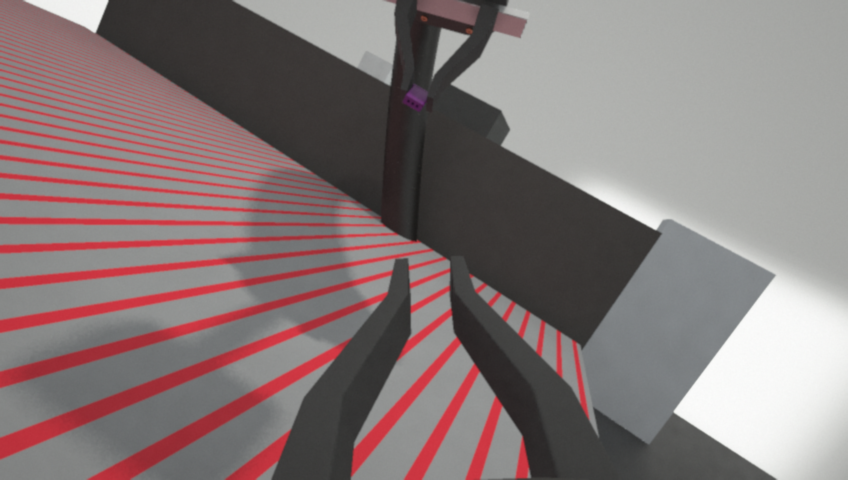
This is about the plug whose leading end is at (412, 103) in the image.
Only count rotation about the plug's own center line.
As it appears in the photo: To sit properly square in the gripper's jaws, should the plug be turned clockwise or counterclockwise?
Counterclockwise
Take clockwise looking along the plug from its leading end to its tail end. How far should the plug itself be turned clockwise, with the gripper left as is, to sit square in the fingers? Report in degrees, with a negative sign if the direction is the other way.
-15
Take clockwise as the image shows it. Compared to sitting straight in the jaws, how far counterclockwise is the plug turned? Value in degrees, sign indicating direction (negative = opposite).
-15
